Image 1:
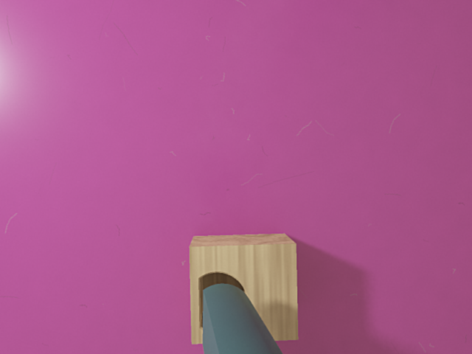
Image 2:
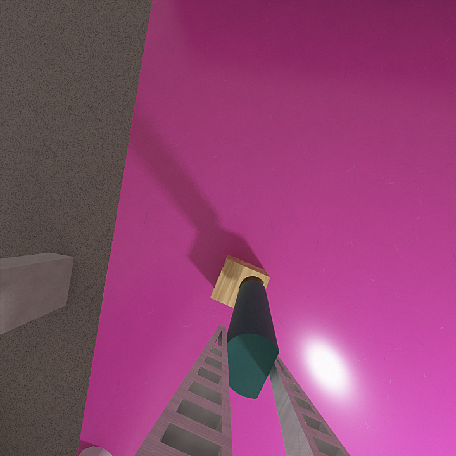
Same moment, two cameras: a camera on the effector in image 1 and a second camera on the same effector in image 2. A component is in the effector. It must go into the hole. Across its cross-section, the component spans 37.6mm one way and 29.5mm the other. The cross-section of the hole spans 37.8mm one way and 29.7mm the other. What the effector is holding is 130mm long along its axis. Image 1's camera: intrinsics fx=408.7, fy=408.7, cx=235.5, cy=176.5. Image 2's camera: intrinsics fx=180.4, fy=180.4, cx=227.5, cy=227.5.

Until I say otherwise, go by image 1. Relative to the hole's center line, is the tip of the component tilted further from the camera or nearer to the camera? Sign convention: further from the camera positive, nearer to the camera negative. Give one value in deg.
0
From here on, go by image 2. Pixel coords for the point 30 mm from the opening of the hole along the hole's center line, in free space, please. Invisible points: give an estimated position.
[254, 296]
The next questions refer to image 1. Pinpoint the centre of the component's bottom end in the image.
[221, 316]
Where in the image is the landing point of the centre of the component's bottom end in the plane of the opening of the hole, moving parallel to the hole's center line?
[221, 302]
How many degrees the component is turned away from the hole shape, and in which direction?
2° clockwise
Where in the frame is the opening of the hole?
[217, 302]
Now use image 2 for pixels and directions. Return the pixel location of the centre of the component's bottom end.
[252, 294]
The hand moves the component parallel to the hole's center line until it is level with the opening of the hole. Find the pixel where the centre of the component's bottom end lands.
[251, 288]
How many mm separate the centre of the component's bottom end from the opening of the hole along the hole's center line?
25 mm
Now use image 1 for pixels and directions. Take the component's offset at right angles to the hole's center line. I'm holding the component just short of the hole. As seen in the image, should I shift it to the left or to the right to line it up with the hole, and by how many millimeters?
To the left, 2 mm
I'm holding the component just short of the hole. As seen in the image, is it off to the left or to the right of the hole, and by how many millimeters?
To the right, 2 mm
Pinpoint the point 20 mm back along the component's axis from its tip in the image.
[225, 328]
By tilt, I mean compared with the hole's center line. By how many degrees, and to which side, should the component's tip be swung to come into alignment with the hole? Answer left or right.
6 degrees, right
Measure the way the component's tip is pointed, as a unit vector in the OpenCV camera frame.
[-0.15, 0.00, 0.99]
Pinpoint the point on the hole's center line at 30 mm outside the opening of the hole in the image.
[217, 319]
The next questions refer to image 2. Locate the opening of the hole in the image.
[252, 289]
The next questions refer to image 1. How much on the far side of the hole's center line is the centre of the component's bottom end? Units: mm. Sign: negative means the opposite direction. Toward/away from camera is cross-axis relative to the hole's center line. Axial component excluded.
0
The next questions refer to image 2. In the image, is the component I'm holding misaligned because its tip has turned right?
Yes
